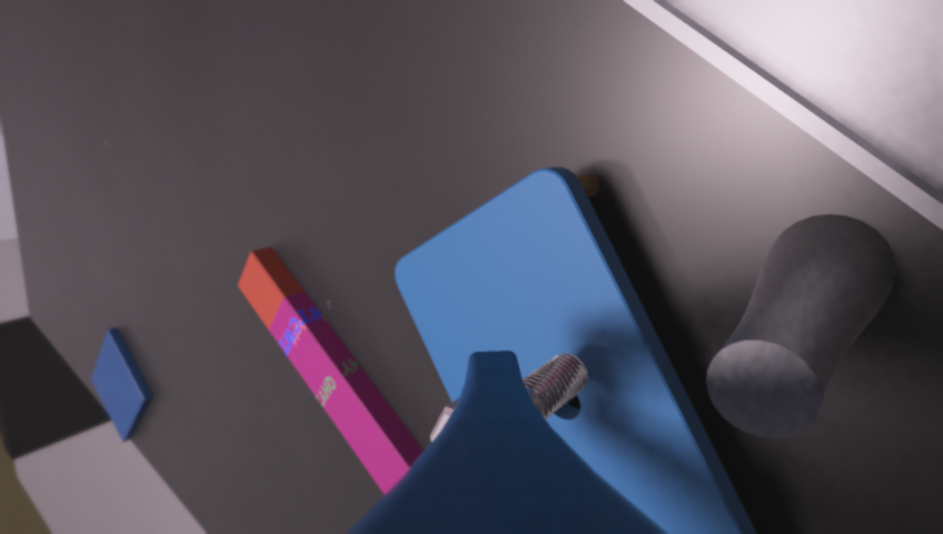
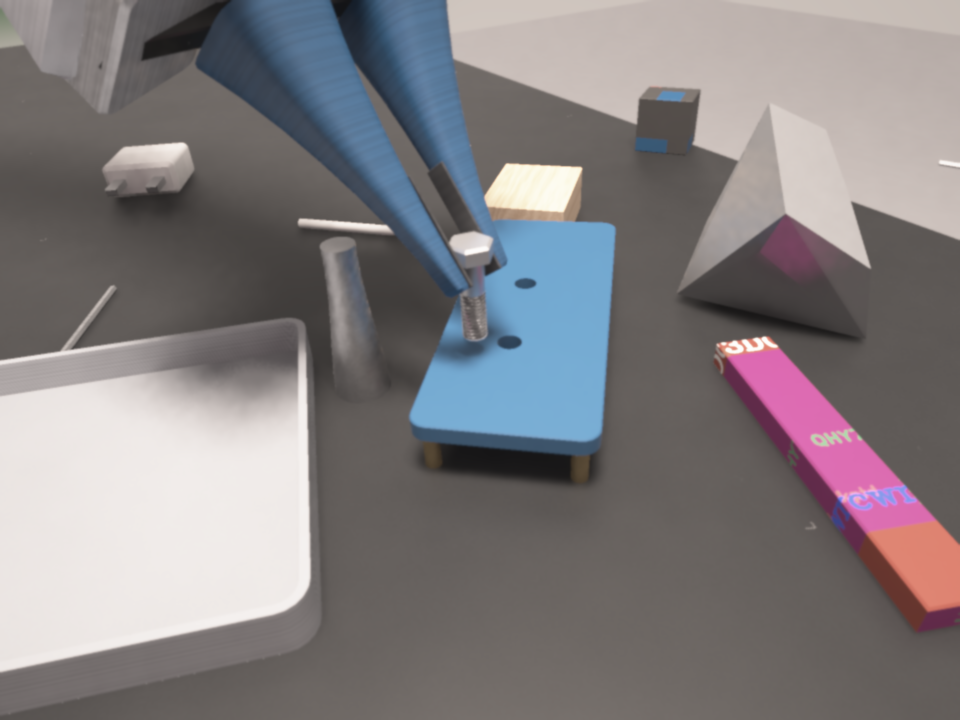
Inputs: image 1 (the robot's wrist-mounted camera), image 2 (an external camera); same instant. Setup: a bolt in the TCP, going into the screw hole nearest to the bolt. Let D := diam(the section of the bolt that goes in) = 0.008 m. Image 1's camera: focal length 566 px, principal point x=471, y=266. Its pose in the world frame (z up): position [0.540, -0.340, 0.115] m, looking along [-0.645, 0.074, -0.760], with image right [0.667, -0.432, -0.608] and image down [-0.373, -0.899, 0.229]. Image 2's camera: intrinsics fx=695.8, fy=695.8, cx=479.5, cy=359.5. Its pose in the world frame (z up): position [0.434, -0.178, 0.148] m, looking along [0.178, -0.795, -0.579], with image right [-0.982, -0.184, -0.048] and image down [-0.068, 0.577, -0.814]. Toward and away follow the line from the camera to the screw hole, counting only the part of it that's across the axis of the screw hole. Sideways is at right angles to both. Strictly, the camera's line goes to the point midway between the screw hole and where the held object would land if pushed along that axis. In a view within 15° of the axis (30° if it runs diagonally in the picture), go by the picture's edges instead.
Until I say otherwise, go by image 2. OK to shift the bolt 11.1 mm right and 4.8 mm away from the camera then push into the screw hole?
Yes. It's already straight, so go ahead.
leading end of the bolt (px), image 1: x=570, y=371
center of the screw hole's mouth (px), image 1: x=563, y=401
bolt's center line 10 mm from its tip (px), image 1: x=543, y=392
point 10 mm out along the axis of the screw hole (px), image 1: x=538, y=422
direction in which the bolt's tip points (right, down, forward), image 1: [0.61, -0.23, 0.75]
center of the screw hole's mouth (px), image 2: x=509, y=342
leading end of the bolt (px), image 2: x=475, y=334
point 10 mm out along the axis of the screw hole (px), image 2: x=508, y=316
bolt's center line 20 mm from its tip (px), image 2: x=472, y=279
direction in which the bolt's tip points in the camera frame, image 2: [0.04, 0.81, 0.58]
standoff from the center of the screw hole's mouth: 6.6 mm
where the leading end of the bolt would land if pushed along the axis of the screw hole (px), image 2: x=476, y=352
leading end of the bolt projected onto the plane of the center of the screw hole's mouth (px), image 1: x=585, y=359
